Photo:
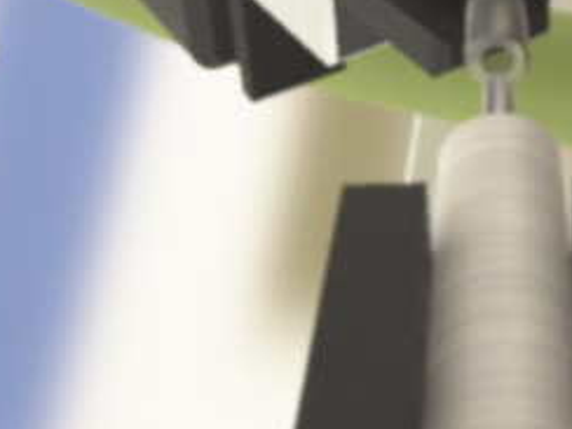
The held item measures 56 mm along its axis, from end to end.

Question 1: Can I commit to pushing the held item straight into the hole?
Yes. It's lined up and straight, so slide it straight in.

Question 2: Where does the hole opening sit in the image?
[497, 61]

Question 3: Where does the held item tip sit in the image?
[497, 68]

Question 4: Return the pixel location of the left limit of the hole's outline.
[480, 61]

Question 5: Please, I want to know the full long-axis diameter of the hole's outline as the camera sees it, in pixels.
33 px

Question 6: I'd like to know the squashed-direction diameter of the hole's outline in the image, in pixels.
29 px

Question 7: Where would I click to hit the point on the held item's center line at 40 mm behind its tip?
[504, 343]

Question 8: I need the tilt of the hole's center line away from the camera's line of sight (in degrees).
31 deg

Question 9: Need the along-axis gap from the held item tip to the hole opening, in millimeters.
1.5 mm

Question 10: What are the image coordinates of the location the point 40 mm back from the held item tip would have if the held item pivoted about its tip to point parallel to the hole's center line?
[504, 343]

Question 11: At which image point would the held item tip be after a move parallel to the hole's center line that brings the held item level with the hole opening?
[497, 61]
